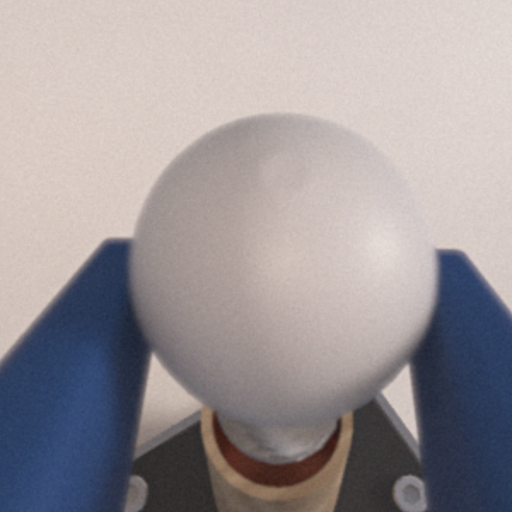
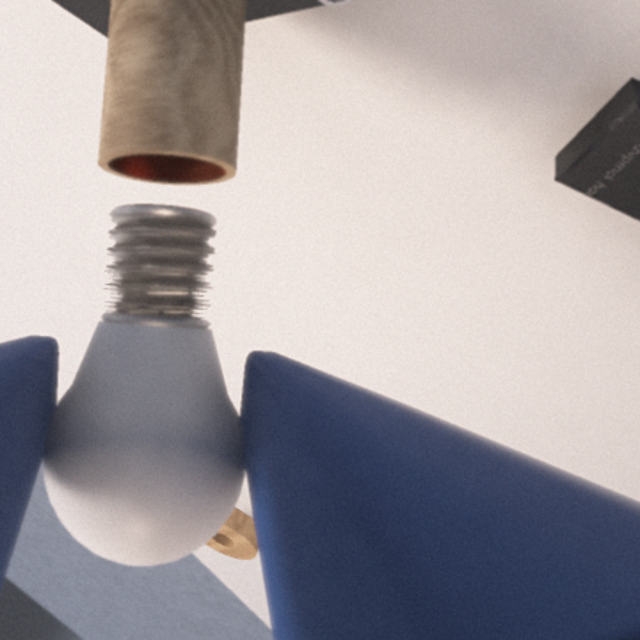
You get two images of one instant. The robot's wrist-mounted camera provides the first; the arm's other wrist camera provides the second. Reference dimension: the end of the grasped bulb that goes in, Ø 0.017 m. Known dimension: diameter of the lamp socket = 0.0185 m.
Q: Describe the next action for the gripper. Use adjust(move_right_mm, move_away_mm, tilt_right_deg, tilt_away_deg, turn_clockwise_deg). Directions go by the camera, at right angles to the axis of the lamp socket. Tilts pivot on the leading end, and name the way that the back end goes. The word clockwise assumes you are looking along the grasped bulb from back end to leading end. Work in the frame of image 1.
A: adjust(0.0, 0.3, 0, 0, 0)
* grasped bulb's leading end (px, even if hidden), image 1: [276, 399]
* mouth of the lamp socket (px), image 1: [276, 416]
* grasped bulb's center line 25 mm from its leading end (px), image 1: [280, 313]
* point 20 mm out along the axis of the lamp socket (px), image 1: [278, 356]
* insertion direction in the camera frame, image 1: [0.01, 0.68, 0.73]
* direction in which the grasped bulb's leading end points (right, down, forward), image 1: [0.01, 0.68, 0.73]
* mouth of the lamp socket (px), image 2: [167, 169]
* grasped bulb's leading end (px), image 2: [164, 213]
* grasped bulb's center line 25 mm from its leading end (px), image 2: [151, 379]
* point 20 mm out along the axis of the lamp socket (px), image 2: [157, 298]
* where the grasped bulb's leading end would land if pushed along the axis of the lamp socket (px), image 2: [167, 169]
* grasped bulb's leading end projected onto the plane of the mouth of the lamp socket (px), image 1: [276, 418]
